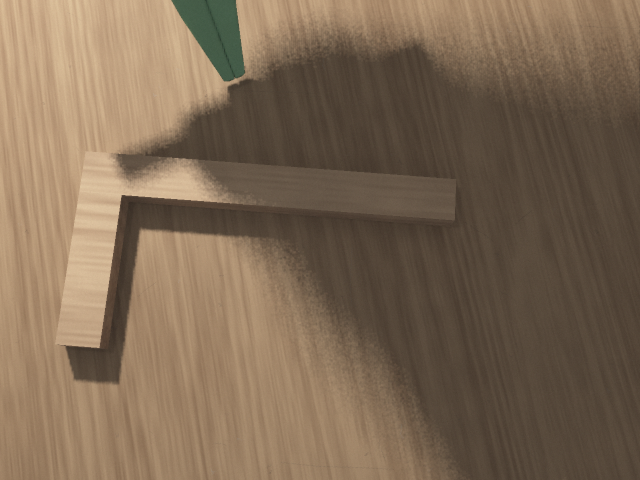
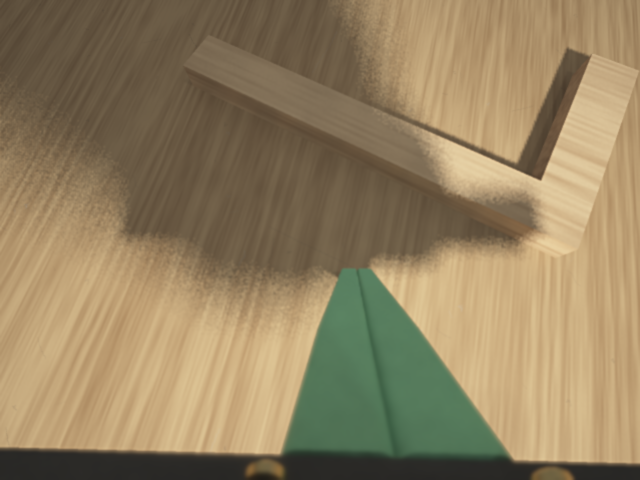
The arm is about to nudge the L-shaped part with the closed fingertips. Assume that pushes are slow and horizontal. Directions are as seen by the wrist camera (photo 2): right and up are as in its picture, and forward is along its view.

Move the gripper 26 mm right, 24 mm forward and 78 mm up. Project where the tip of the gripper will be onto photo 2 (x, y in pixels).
[412, 79]

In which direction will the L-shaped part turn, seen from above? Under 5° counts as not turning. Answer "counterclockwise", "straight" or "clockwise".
clockwise

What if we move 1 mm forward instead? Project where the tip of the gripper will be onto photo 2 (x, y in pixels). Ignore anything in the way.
[355, 277]

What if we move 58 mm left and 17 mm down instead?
[183, 329]
